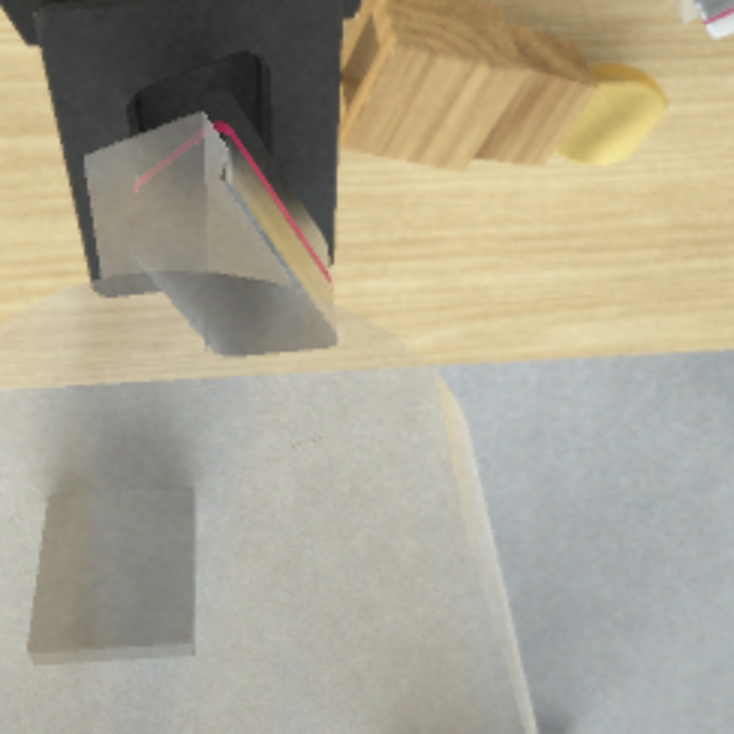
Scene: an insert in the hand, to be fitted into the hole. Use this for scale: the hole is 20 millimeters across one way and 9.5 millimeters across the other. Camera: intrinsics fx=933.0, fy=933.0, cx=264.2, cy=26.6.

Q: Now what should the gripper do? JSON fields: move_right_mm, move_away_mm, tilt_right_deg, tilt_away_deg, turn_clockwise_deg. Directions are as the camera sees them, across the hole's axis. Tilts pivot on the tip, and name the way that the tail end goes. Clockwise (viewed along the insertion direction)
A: {"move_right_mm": -1.7, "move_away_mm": -0.4, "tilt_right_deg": 4, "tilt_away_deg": 1, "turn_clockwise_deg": 24}

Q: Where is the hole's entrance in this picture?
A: [204, 161]

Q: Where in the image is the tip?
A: [229, 185]

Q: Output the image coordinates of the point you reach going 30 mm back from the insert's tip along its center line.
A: [234, 622]

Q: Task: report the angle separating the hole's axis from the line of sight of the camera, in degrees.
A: 46°

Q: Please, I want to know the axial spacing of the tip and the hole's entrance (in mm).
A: 2.3 mm

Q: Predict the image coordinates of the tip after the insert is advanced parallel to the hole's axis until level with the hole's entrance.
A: [226, 163]

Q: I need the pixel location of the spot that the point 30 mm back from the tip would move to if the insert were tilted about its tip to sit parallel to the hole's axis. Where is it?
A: [279, 623]
